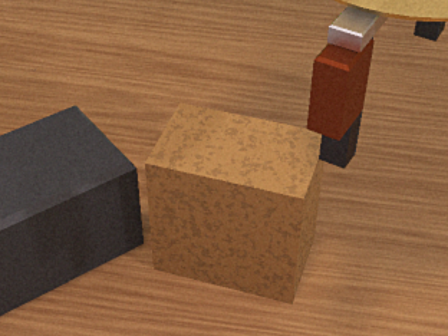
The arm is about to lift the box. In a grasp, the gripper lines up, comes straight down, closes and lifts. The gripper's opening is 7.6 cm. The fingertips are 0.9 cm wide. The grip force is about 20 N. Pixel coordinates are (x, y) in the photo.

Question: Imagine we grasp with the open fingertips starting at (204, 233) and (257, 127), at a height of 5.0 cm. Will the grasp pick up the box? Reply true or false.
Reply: true
